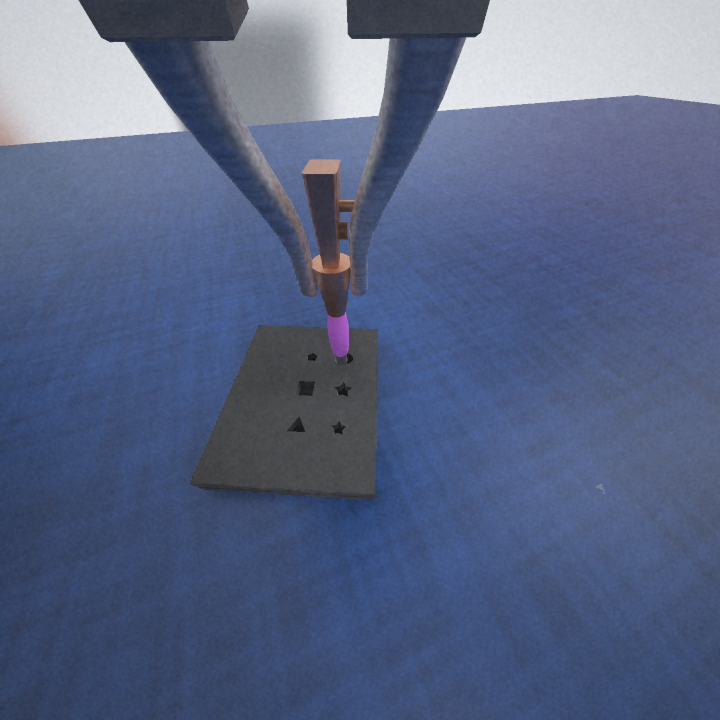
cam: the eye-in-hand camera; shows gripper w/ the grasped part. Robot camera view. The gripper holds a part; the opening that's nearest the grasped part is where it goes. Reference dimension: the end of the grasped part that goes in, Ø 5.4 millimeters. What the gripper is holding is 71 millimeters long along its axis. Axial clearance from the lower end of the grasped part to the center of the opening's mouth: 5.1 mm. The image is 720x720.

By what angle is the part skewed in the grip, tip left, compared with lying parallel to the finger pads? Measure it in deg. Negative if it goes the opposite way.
0

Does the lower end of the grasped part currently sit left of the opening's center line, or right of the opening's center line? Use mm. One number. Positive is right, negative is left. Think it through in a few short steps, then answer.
Tip at x=341, y=360, opening at x=346, y=358
Gap along the axis ≈ 5.1 mm
Pushed straight in, it lands at x=342, y=367
Its miss has a component of 5.1 px left
Scale that way ≈ 2.1 px/mm
Offset = 5.1 / 2.1 = 2.4 mm
Answer: -2.4

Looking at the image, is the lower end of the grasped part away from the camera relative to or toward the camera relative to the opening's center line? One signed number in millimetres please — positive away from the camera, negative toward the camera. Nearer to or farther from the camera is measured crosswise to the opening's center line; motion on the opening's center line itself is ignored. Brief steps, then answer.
Tip at x=341, y=360, opening at x=346, y=358
Gap along the axis ≈ 5.1 mm
Pushed straight in, it lands at x=342, y=367
Its miss has a component of 8.5 px toward the camera
Scale that way ≈ 1.67 px/mm
Offset = 8.5 / 1.67 = 5.1 mm
Answer: -5.1

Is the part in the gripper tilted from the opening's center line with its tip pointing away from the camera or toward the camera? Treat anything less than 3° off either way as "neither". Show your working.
Tip at x=341, y=360
50 mm back along its center line: x=330, y=254
If it were straight, that would be at x=330, y=256
The difference has a component of 2.1 px away from the camera
At about 1.78 px/mm, that's 2.1 / 1.78 = 1.2 mm
Its back end leans asin(1.2 / 50) = 1° that way, so its tip points toward the camera
Answer: neither

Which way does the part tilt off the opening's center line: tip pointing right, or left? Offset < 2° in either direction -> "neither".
neither

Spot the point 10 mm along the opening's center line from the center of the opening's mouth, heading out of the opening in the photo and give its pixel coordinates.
x=345, y=344

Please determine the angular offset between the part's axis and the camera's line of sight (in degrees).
39°

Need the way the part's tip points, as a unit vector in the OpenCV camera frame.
[0.00, 0.63, 0.77]

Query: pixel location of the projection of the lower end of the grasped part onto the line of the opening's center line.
x=345, y=351

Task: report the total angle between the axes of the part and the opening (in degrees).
1°
